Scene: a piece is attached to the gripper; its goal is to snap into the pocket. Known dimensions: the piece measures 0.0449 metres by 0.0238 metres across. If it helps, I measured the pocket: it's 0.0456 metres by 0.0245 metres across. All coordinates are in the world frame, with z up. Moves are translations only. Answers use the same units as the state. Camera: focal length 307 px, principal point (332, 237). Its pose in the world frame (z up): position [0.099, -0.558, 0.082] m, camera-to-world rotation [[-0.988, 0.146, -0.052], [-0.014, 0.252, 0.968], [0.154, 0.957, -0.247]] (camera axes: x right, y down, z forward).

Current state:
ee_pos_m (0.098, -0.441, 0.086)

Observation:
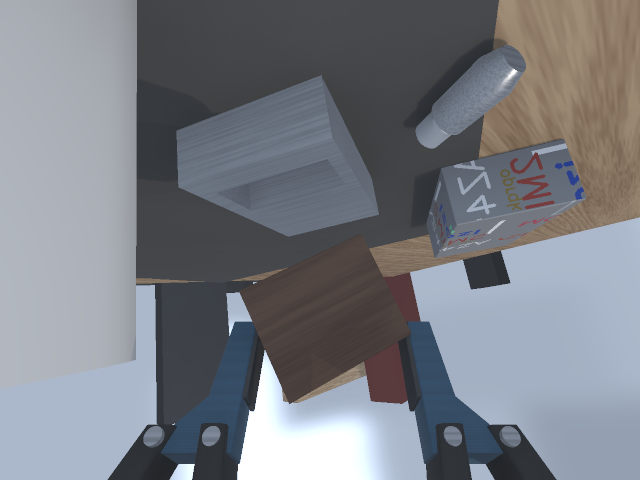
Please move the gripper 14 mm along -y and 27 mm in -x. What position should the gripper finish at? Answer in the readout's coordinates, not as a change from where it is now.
(0.071, -0.455, 0.086)
